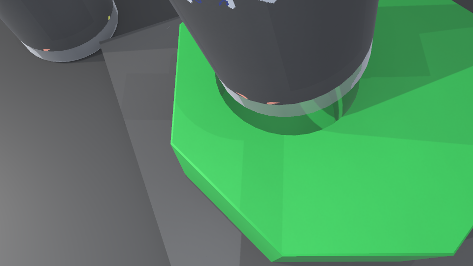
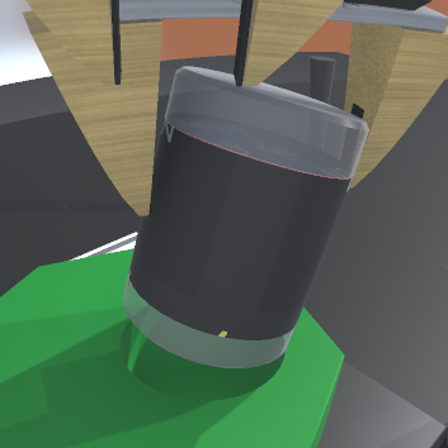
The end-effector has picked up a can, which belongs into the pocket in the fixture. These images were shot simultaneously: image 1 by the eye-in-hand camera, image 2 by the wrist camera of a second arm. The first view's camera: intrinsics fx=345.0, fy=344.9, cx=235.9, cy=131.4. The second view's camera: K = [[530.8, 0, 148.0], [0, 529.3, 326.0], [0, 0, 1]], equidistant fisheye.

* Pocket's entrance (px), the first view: (286, 68)
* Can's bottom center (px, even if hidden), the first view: (290, 48)
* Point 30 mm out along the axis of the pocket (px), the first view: (297, 24)
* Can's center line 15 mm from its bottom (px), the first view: (285, 27)
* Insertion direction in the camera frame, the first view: [0.00, 0.39, 0.92]
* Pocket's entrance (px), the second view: (202, 340)
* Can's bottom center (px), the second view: (206, 318)
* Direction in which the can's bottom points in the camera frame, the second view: [-0.21, 0.82, 0.52]
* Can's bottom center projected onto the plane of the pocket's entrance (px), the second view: (205, 343)
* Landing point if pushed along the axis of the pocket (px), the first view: (286, 65)
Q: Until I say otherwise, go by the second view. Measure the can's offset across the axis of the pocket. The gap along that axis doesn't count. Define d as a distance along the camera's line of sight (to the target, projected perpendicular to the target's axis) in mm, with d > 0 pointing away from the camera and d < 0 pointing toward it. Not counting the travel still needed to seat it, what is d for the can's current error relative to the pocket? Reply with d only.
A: -1.7
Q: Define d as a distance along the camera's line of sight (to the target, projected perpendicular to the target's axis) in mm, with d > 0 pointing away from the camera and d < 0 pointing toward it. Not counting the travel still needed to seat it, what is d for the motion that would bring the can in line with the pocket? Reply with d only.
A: 1.7
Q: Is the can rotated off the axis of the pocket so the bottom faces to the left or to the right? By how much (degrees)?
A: Left, 13.6°
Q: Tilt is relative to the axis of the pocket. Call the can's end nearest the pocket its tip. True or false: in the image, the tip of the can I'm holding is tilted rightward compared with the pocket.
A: False
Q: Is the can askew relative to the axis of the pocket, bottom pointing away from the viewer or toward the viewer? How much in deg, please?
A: Toward, 7.5°
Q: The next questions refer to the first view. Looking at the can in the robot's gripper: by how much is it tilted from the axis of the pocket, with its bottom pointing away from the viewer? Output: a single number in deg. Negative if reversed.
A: 5.6
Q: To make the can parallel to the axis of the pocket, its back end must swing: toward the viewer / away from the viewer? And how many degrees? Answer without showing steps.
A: Away, 5.6°
